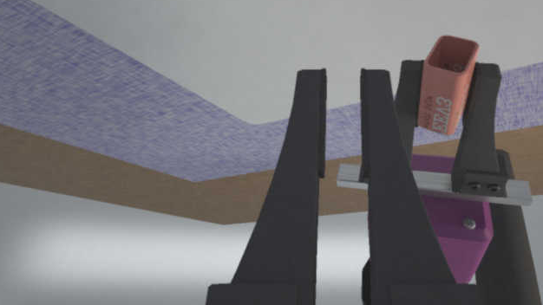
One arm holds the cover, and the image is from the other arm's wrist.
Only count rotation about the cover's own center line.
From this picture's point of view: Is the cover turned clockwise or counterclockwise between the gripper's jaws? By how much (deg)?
Clockwise, 20°
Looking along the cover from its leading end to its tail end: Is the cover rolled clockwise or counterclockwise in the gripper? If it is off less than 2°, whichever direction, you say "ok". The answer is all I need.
Clockwise
